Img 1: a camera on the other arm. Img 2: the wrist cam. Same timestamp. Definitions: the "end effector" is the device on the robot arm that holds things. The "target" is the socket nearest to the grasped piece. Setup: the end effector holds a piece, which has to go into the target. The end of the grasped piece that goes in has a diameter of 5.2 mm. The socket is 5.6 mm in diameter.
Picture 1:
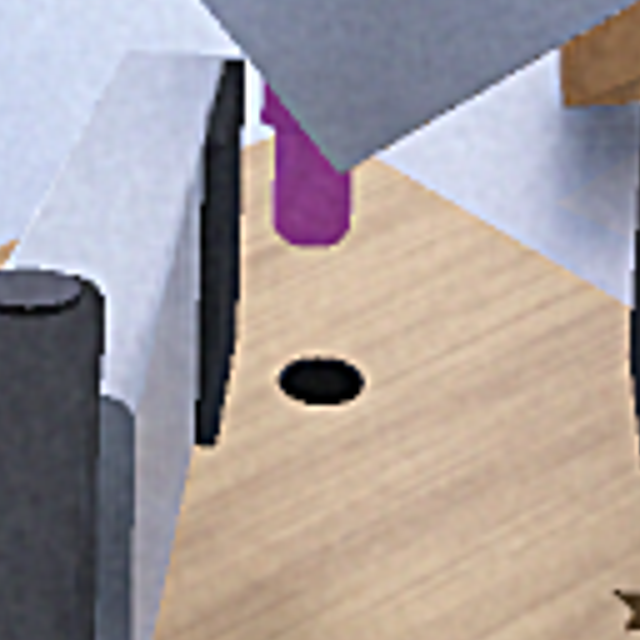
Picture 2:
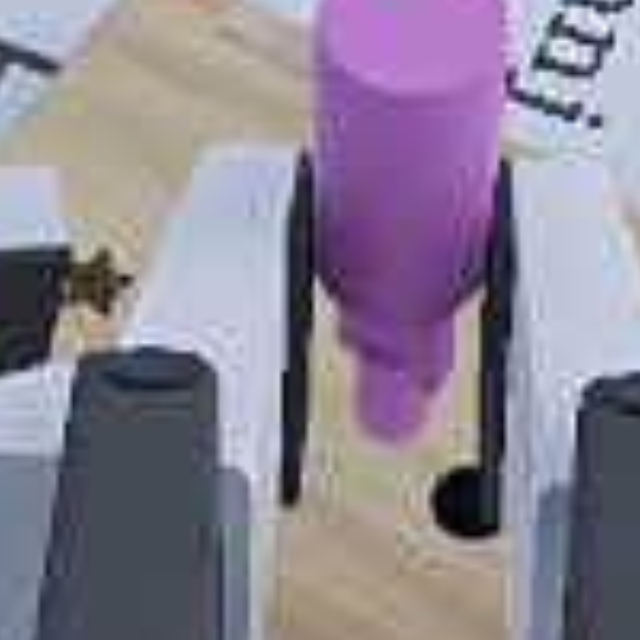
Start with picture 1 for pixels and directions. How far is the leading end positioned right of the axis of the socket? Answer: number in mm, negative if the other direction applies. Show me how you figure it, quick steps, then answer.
Leading end at (311, 230), socket at (321, 380)
Gap along the axis ≈ 16.0 mm
Pushed straight in, it lands at (302, 430)
Its miss has a component of 16.6 px left
Scale that way ≈ 14.49 px/mm
Offset = 16.6 / 14.49 = 1.1 mm
Answer: -1.1
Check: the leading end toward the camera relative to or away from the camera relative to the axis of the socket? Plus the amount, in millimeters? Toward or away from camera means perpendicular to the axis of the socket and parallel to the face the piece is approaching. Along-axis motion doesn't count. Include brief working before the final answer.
Picture 1: leading end at (311, 230), socket at (321, 380)
Picture 2: leading end at (391, 412), socket at (471, 502)
Let g be the gap along the axis, d the offset away from picture 1's camera, and s the offset to the right in picture 1
s ≈ -1.1 mm
In picture 1 it looks 9.8 mm out along the axis: 0.83 g + 0.56 d = 9.8
In picture 2 it looks -6.1 mm across the axis (right is positive): 0.93 d + 0.38 s = -6.1
Solving: g = 15.9 mm, d = -6.1 mm
Answer: toward, 6.1 mm
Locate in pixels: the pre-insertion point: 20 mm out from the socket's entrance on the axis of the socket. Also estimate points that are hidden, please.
(332, 132)
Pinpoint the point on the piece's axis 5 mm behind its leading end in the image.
(314, 164)
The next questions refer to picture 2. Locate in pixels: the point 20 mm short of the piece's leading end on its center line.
(398, 274)
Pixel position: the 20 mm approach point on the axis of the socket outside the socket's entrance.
(485, 381)
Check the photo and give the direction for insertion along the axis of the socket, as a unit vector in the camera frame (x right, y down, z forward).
[0.03, 0.55, 0.84]
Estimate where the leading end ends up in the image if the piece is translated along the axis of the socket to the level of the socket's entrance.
(386, 507)
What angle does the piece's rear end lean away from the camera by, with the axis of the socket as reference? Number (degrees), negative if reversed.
0
